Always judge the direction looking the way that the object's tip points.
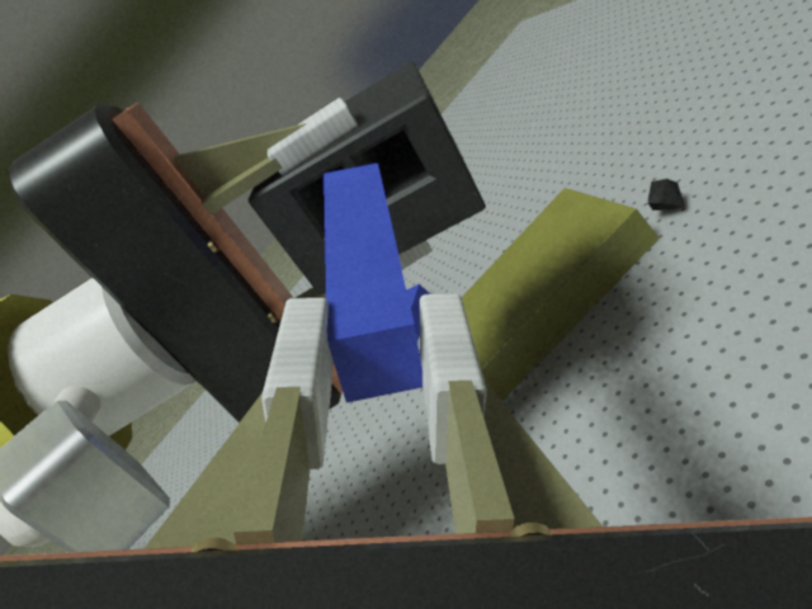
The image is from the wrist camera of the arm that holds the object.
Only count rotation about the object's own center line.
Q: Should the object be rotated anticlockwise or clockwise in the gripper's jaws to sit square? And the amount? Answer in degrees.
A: 9° clockwise
